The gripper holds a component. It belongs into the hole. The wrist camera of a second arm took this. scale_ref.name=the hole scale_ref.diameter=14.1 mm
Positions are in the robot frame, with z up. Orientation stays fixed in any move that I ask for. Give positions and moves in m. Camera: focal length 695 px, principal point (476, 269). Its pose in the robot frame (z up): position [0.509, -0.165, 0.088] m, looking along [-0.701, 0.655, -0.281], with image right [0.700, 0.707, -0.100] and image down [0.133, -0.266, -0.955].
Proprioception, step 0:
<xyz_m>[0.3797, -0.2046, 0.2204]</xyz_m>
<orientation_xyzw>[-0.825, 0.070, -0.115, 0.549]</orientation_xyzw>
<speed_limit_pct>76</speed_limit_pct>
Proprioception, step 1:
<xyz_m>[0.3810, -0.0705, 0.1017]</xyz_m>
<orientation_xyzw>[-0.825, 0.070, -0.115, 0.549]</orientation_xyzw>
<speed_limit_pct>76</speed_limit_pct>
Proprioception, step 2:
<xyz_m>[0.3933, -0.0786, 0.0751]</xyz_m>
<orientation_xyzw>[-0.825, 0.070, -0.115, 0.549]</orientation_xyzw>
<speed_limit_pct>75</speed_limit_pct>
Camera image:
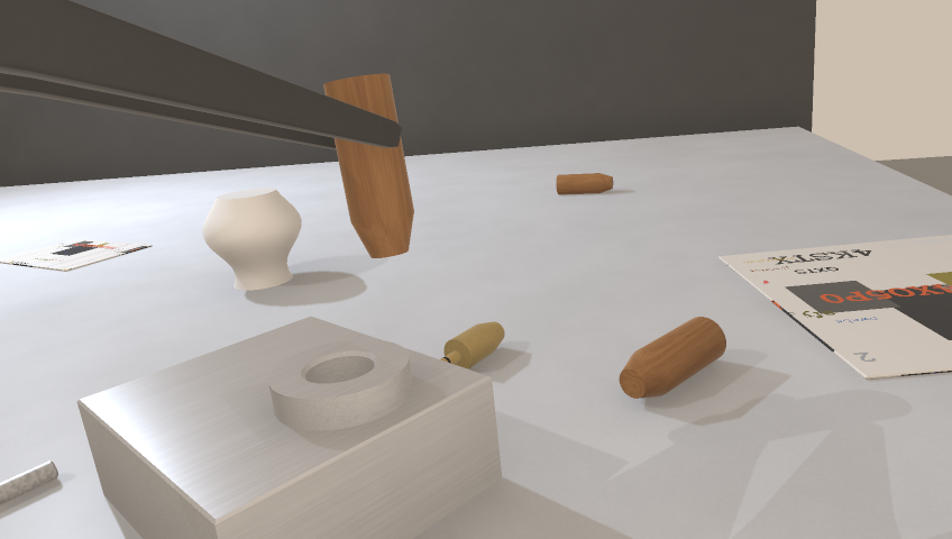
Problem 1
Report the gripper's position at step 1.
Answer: [0.3810, -0.0705, 0.1017]
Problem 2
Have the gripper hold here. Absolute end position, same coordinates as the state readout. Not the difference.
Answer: [0.3933, -0.0786, 0.0751]
